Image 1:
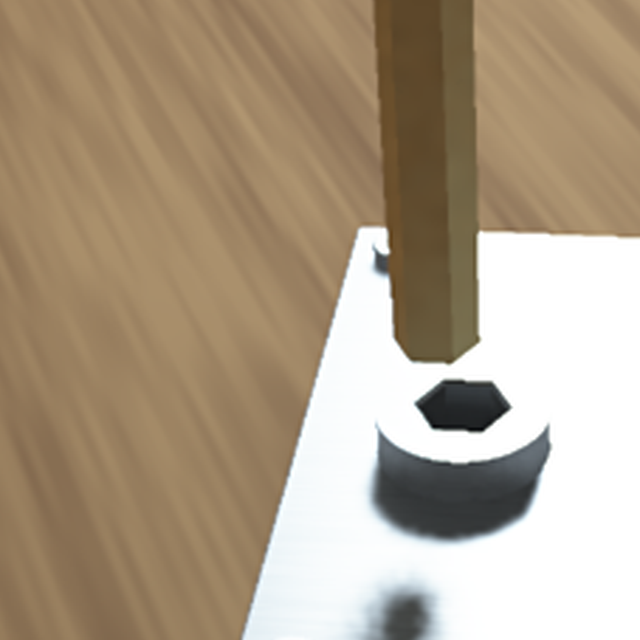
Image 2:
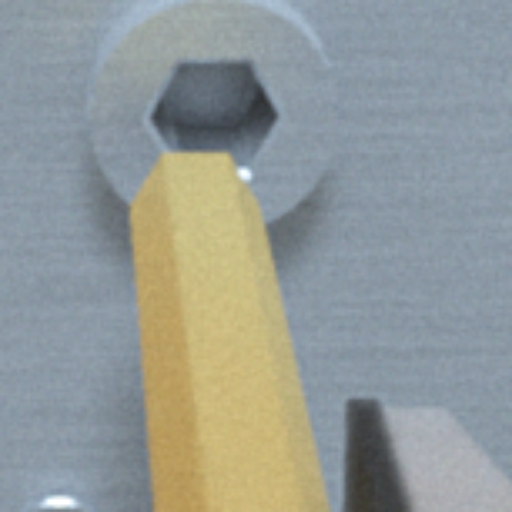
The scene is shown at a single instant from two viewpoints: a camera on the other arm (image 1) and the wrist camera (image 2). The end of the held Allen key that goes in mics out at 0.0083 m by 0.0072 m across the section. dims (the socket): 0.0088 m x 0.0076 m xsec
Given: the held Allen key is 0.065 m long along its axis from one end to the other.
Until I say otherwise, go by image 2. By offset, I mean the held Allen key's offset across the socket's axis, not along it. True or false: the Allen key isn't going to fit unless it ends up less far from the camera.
True
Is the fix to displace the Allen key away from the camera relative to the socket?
No
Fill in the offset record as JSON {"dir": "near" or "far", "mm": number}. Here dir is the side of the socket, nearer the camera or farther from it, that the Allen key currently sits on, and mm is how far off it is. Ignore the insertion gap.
{"dir": "far", "mm": 2.5}
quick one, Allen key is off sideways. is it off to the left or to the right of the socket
to the left
